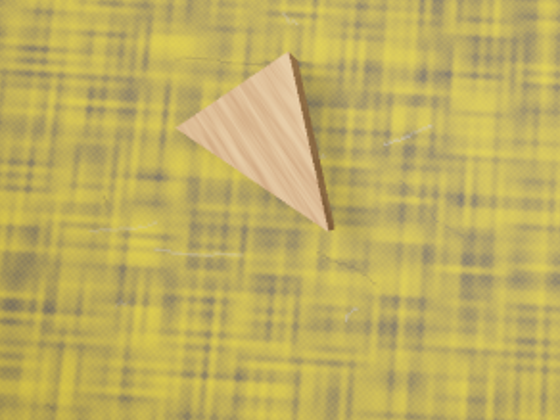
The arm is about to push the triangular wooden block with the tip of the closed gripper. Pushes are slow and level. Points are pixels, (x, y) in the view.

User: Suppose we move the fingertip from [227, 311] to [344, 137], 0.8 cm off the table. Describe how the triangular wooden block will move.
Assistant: It slides, and turns counterclockwise by about 65° (seen from above).

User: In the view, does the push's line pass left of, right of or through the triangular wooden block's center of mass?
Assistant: Right of it

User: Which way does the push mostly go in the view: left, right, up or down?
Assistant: up
